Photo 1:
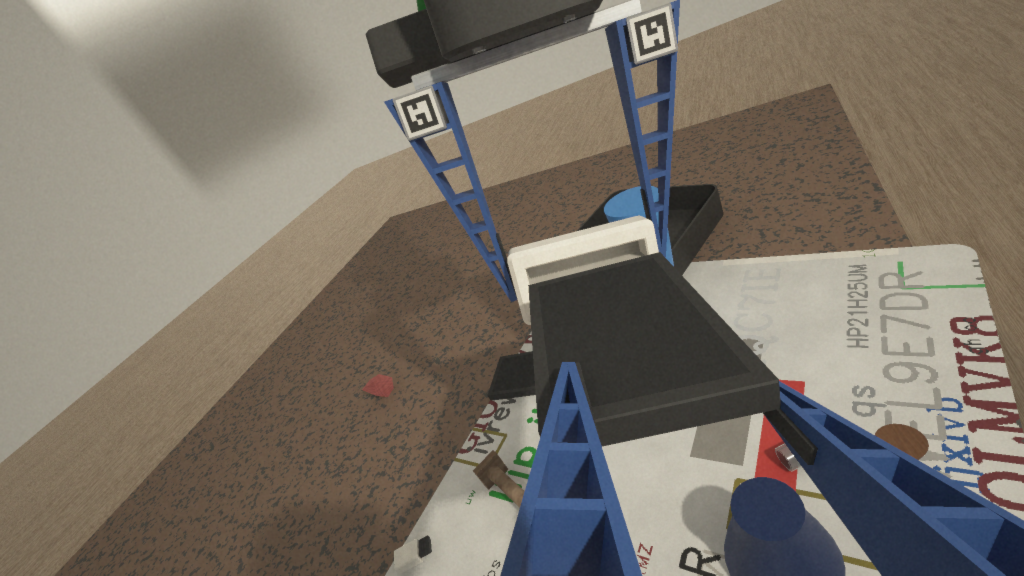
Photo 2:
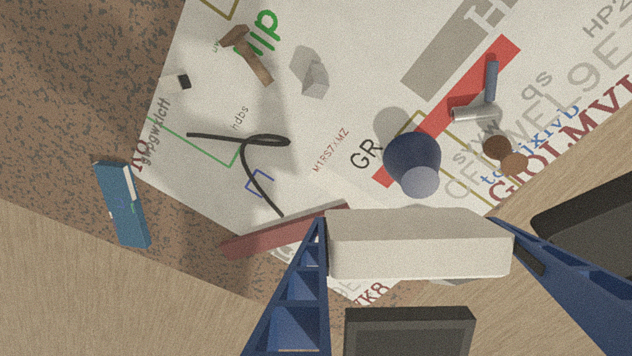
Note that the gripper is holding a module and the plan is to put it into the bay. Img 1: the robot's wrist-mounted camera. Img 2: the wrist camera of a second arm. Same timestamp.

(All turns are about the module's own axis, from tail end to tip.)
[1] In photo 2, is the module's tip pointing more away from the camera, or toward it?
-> Toward

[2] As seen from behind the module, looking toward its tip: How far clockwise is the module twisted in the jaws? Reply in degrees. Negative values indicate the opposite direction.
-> -16.4
